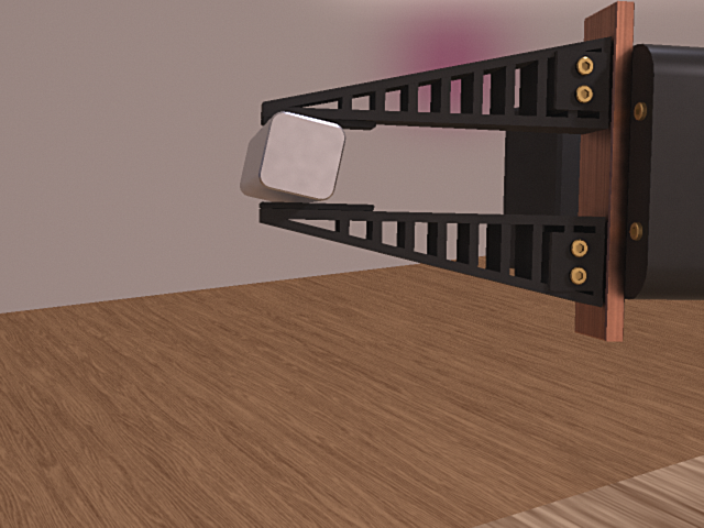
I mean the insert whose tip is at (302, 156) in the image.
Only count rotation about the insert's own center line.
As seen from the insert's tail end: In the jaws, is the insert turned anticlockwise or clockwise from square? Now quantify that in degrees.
anticlockwise, 11°

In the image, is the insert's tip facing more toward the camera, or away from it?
toward

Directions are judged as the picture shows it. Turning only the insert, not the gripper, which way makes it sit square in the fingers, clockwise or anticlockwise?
anticlockwise

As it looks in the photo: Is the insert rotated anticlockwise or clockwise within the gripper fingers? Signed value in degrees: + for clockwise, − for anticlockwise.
11
